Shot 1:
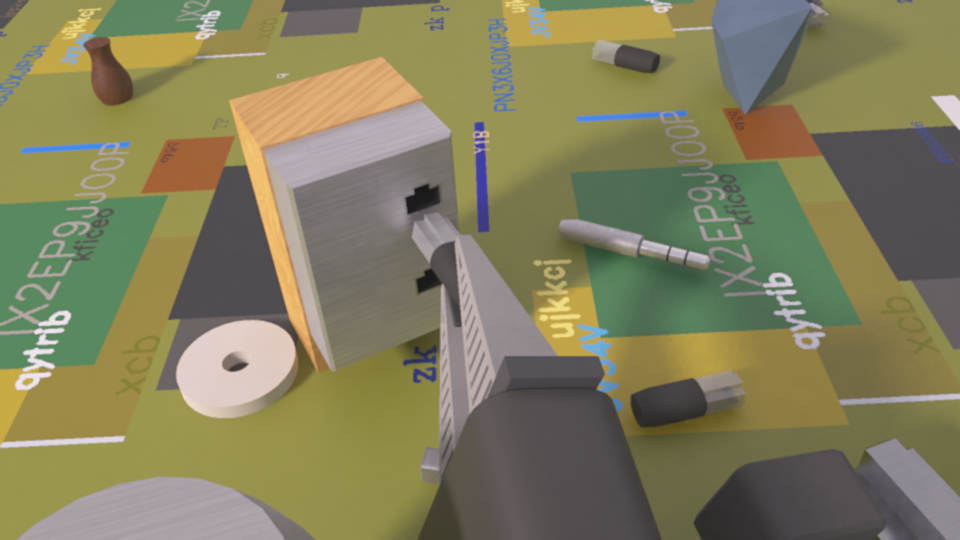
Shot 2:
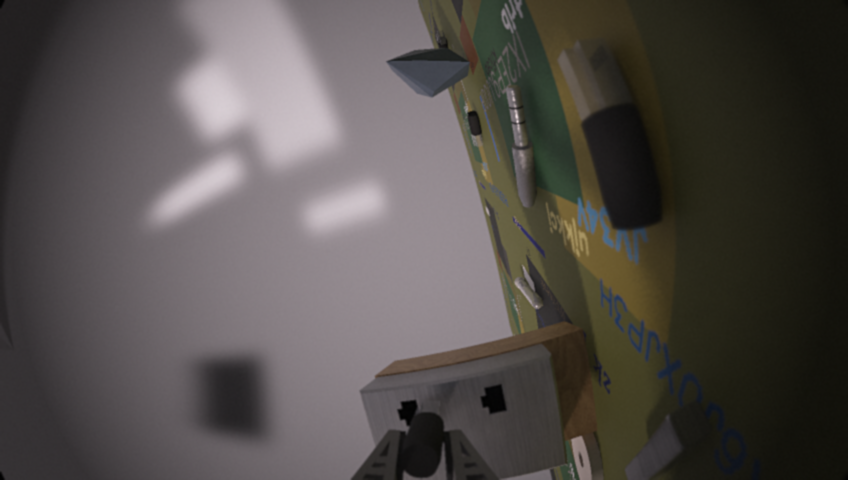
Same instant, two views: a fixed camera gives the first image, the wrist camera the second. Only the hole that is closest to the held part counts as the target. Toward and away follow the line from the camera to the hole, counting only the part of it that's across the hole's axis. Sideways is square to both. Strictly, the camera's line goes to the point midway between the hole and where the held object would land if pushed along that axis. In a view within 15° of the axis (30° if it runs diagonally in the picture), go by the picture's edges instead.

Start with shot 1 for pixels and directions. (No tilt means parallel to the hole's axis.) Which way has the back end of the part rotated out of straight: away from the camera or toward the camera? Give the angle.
Away from the camera, 5°
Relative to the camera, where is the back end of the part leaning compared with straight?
Away from the camera
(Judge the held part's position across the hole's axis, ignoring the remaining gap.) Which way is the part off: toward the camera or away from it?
Away from the camera, 8.1 mm.
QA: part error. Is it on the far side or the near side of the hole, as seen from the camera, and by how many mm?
Far side, 8.1 mm
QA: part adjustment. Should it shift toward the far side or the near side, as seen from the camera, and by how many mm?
Near side, 8.1 mm
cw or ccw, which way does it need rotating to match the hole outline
ccw
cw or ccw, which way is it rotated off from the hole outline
cw
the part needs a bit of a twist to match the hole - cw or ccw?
ccw
